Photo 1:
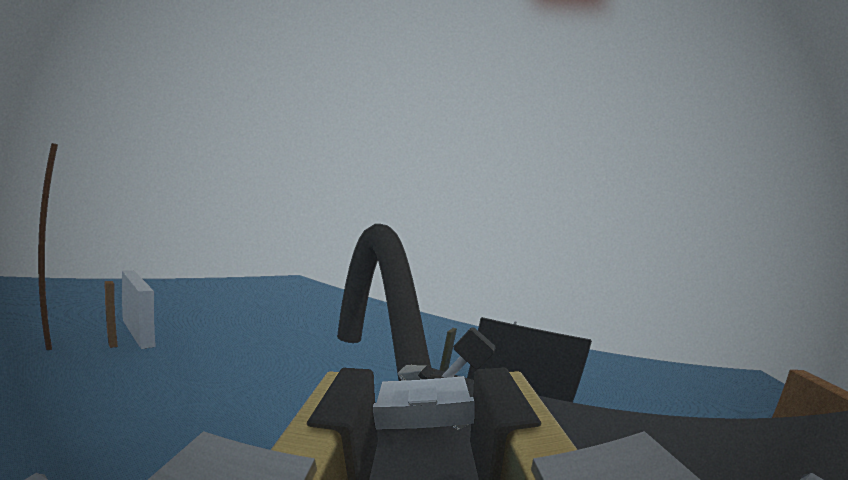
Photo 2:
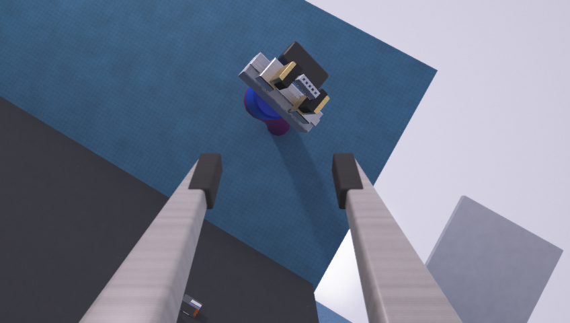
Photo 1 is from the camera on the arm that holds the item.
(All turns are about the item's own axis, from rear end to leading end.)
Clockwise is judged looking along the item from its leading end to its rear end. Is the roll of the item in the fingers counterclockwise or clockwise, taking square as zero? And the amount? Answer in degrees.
4° clockwise
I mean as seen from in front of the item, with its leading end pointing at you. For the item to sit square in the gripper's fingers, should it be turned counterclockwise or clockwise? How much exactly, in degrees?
4° counterclockwise
